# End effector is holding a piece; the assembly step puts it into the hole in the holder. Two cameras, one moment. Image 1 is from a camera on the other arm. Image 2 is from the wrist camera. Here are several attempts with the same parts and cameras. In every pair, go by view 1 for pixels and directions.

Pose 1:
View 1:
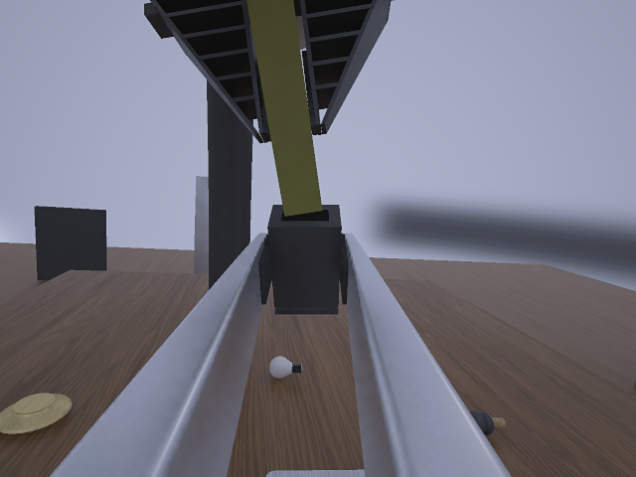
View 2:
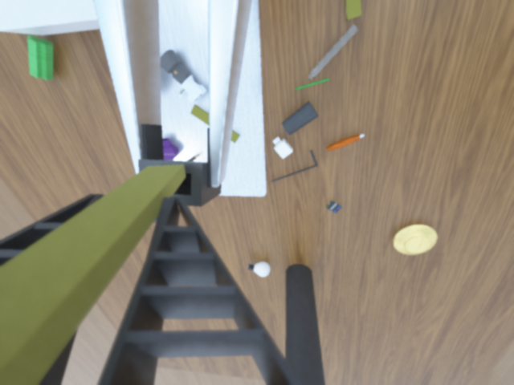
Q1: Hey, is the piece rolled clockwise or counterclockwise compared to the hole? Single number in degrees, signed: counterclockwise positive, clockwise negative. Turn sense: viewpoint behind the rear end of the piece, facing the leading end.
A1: 6

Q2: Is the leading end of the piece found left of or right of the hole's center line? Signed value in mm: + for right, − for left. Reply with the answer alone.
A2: -0.8

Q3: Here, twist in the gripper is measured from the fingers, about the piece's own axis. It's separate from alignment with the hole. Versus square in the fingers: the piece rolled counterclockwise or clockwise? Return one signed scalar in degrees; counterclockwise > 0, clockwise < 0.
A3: 6

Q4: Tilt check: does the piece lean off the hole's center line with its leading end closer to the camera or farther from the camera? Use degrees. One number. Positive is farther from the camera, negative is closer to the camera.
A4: -13
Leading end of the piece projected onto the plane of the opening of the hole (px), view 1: (303, 221)

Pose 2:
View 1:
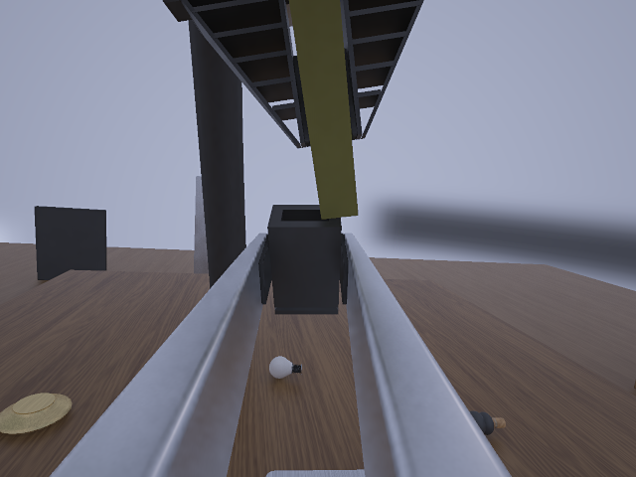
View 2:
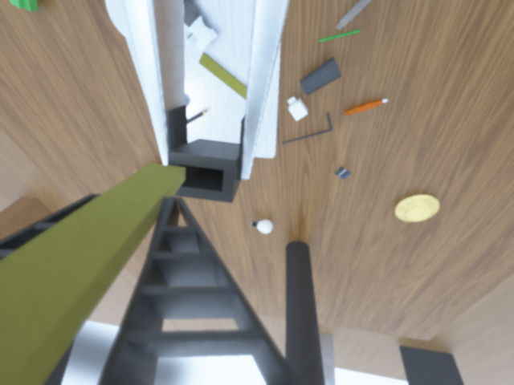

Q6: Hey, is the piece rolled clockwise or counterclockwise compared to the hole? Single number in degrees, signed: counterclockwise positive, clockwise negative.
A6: -2

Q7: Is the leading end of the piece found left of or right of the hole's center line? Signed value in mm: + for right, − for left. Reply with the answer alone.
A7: 13.8

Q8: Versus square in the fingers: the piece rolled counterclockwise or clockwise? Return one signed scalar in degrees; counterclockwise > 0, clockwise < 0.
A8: -5

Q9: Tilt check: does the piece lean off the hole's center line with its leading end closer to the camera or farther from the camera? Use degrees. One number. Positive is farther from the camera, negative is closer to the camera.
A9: 0
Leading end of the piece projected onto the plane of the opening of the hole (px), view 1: (339, 216)
